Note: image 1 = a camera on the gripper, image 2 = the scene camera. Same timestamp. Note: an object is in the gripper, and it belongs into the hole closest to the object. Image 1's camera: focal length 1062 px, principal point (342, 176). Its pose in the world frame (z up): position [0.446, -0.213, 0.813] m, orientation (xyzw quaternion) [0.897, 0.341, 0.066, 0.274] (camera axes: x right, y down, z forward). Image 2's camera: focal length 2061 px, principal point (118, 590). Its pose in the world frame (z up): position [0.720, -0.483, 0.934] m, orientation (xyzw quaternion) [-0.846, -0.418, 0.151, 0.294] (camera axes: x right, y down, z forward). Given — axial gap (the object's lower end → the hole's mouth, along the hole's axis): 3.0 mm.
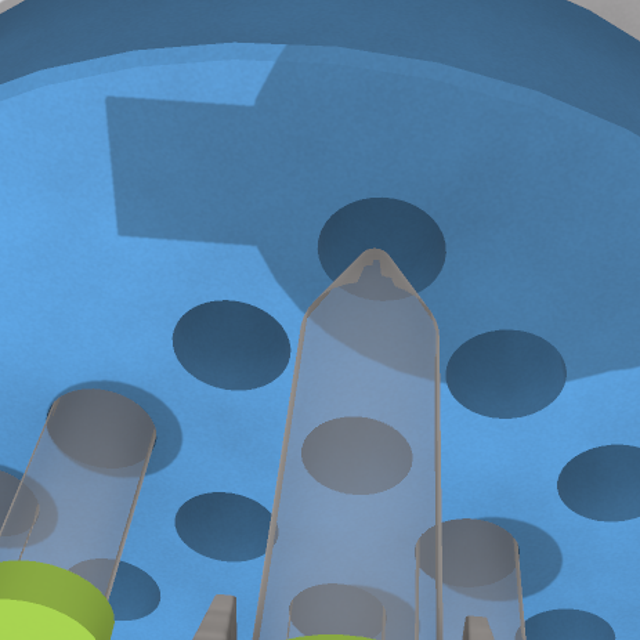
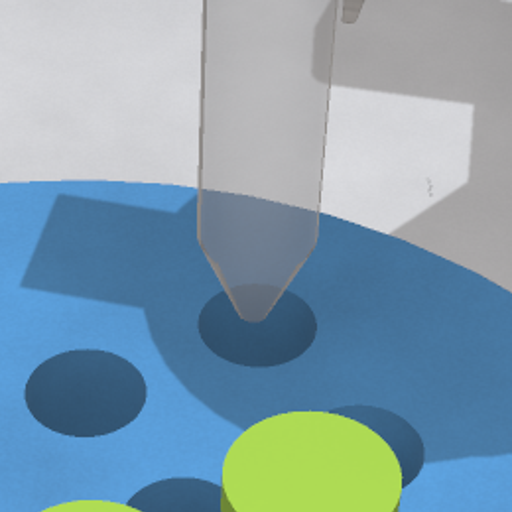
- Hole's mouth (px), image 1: (381, 250)
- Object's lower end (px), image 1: (375, 261)
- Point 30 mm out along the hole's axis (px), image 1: (373, 372)
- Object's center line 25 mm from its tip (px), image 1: (367, 362)
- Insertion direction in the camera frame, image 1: [0.07, -0.54, 0.84]
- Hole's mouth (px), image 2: (257, 324)
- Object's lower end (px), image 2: (252, 312)
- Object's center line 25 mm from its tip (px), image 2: (258, 207)
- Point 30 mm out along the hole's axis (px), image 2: (264, 199)
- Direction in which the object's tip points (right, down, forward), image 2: [0.01, 0.62, 0.78]
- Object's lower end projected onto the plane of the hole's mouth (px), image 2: (252, 324)
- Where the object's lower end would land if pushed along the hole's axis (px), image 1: (375, 250)
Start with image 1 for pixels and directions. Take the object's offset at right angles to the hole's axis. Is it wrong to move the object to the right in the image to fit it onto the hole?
No
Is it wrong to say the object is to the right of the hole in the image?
Yes
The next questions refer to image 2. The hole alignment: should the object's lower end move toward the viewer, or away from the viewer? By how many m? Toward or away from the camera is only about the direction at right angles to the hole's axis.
0.000 m
